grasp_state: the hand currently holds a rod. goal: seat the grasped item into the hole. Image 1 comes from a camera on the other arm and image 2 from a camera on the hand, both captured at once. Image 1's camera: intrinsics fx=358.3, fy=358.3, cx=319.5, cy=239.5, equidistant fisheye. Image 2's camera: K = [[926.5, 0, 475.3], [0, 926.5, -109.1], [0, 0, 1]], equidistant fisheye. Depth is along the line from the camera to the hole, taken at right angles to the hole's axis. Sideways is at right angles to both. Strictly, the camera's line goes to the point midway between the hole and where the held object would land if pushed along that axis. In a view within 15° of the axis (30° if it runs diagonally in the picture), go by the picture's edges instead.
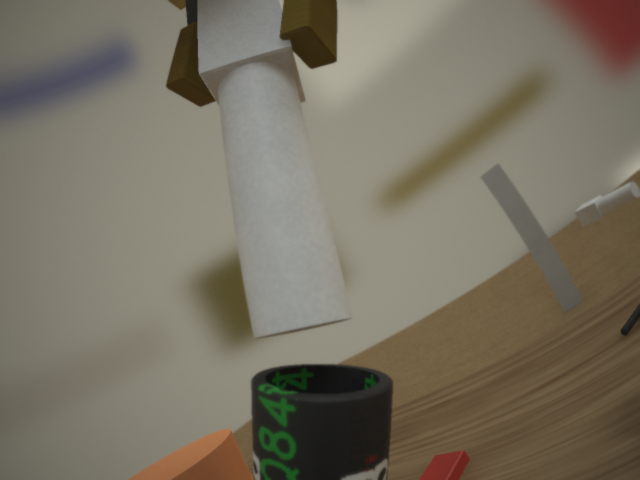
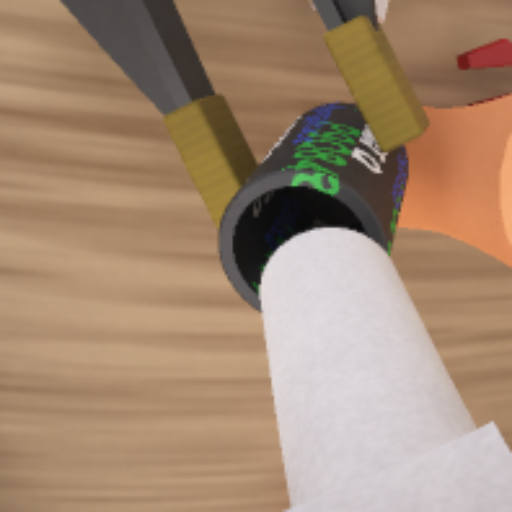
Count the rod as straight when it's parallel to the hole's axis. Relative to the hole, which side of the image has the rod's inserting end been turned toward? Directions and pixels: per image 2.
Left
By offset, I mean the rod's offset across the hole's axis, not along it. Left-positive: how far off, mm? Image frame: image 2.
-5.1 mm
